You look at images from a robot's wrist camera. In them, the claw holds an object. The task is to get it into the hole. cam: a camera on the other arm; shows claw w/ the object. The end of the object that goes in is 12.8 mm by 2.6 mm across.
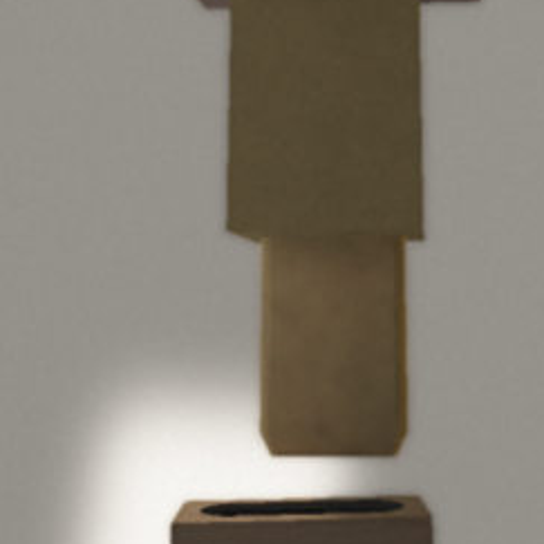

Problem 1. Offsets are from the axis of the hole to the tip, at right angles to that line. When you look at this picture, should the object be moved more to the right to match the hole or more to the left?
left

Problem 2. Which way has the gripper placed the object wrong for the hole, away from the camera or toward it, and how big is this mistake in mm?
Away from the camera, 7.8 mm.
